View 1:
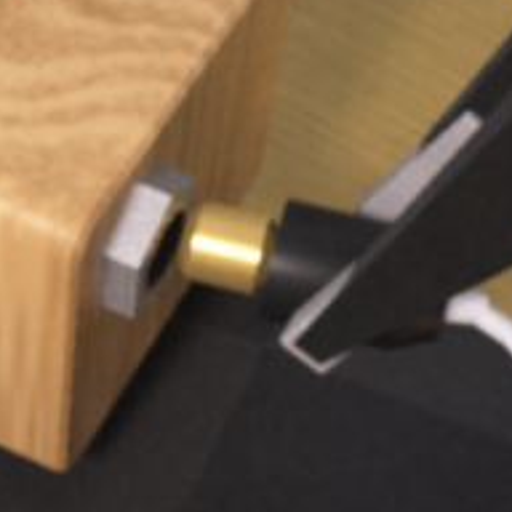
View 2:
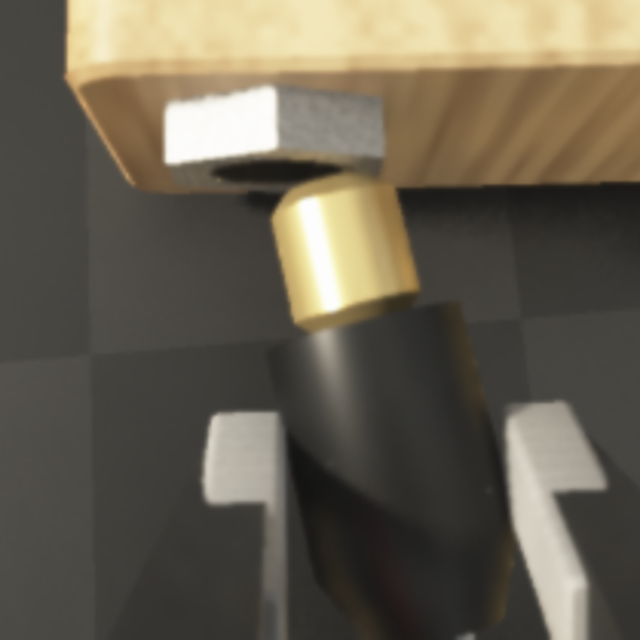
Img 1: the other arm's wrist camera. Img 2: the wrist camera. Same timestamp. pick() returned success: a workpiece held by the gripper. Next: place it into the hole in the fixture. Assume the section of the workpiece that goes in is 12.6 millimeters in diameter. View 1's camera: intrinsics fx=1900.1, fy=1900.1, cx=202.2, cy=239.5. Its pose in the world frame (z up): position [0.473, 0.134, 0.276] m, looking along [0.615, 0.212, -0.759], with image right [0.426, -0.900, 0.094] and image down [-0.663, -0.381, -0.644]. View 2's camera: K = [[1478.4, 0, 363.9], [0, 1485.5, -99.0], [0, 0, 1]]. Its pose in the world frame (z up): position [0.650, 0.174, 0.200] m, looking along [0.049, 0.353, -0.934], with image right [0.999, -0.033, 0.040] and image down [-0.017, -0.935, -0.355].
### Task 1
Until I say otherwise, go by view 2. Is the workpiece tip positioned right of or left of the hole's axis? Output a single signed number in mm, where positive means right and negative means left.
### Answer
5

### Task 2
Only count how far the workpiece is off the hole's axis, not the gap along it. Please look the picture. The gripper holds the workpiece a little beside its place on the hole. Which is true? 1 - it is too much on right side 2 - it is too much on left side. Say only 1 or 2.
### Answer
1
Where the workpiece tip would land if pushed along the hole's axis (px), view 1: x=179, y=233
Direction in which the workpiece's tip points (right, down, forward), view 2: [-0.24, -0.91, 0.33]

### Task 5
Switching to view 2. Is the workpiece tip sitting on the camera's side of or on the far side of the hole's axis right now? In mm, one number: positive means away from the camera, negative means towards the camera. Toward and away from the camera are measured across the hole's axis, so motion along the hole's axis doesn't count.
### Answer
2
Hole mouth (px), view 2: x=276, y=171
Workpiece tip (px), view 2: x=329, y=184
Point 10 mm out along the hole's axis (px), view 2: x=278, y=276
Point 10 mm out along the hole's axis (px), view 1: x=224, y=273

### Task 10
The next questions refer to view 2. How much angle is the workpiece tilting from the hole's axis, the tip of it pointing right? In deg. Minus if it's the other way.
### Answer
-12

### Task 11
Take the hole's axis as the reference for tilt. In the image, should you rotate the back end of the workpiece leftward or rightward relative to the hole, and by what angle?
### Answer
Leftward, 12°
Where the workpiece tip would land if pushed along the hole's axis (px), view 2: x=328, y=173
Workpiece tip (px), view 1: x=185, y=236
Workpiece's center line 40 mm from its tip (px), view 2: x=432, y=618
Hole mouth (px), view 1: x=165, y=248
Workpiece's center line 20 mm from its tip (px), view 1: x=310, y=267
